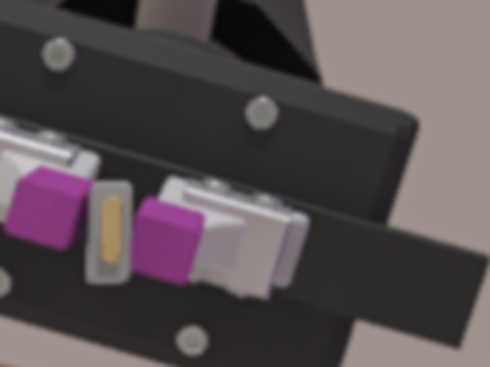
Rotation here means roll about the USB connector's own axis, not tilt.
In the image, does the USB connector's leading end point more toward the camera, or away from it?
Toward
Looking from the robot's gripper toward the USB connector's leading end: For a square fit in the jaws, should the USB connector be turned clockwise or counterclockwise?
Counterclockwise
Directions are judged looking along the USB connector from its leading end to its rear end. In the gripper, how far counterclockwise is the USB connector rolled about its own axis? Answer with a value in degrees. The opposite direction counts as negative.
15
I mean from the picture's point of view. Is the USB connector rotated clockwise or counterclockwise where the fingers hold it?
Counterclockwise
